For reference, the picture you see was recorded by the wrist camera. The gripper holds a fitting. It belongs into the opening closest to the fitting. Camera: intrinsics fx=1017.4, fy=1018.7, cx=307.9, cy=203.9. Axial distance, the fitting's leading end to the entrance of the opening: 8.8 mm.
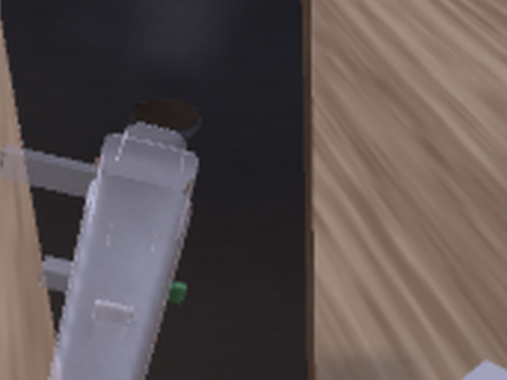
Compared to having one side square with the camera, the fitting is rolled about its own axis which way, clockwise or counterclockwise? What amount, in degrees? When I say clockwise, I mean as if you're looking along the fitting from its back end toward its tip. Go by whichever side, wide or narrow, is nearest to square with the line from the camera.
1 degree counterclockwise

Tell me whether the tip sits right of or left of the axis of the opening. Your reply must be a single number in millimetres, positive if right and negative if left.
-0.5

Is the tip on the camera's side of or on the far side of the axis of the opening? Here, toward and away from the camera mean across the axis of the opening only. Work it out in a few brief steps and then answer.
Tip at (155, 140), opening at (164, 119)
Gap along the axis ≈ 8.8 mm
Pushed straight in, it lands at (162, 106)
Its miss has a component of 12.9 px towards the camera
Scale that way ≈ 7.82 px/mm
Offset = 12.9 / 7.82 = 1.6 mm
=> camera's side

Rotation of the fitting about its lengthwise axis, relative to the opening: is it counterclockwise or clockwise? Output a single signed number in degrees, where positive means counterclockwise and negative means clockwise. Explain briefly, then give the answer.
Across its tip, its midline runs from (124, 133) to (185, 148)
Matched to the opening, that would run from (124, 141) to (186, 140)
So it's rolled about 17° clockwise
=> -17
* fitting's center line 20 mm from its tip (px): (130, 240)
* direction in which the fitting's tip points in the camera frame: [-0.02, -0.50, 0.86]
